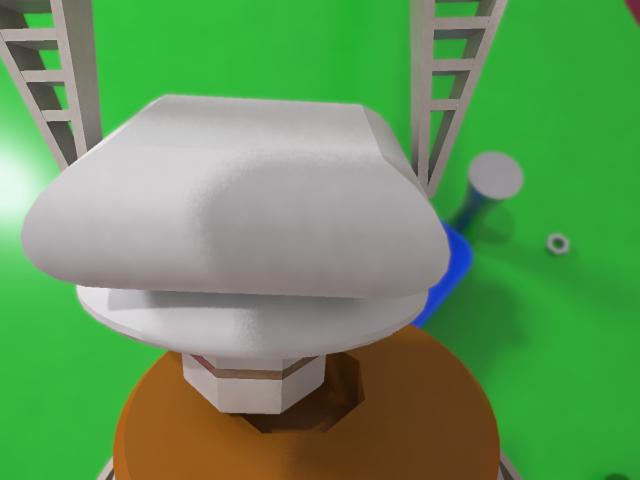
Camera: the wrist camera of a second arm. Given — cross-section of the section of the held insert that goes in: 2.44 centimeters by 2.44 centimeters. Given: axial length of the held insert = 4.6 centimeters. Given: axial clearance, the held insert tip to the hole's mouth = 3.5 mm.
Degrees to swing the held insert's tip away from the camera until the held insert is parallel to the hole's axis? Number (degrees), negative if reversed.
-1
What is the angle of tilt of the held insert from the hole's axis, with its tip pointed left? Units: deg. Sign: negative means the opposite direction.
3
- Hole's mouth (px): (295, 380)
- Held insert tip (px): (256, 365)
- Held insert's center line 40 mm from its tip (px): (256, 157)
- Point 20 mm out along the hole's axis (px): (293, 289)
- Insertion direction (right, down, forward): [0.00, 0.90, 0.44]
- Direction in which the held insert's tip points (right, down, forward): [-0.06, 0.89, 0.46]
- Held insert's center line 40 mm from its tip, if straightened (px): (243, 156)
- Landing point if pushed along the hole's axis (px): (257, 380)
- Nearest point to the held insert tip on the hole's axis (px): (294, 365)
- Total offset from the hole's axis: 7.0 mm
